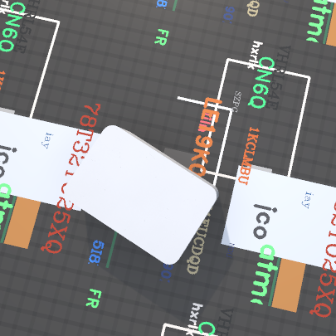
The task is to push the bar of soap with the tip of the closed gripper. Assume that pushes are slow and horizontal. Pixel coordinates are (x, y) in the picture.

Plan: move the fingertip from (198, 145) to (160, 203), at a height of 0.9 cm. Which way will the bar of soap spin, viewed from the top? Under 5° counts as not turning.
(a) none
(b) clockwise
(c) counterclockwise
b
